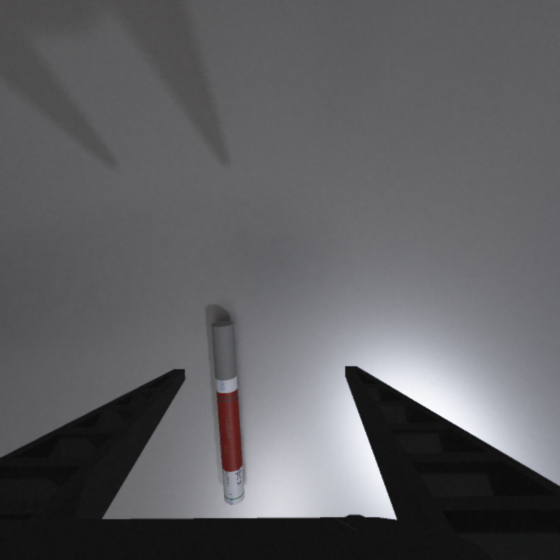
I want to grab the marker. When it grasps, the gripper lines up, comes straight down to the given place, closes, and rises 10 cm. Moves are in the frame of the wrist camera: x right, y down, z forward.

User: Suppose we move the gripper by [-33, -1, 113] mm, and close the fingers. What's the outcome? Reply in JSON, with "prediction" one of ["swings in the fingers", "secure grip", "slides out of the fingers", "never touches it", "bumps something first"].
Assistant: {"prediction": "secure grip"}

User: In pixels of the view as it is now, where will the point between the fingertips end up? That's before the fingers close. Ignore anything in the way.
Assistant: [226, 328]

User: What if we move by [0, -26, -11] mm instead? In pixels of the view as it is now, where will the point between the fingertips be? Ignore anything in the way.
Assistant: [263, 310]

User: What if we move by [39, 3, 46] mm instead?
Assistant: [340, 354]

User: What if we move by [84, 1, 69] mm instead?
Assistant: [407, 343]
